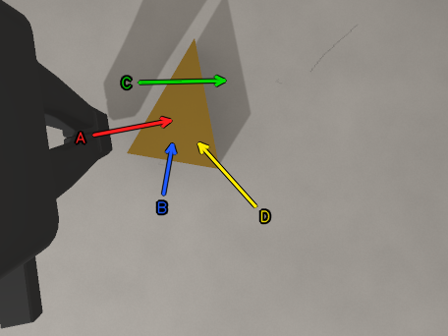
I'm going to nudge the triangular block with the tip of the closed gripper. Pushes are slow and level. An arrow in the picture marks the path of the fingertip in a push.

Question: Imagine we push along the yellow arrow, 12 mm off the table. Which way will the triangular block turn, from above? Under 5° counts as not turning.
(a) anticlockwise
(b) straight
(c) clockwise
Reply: b
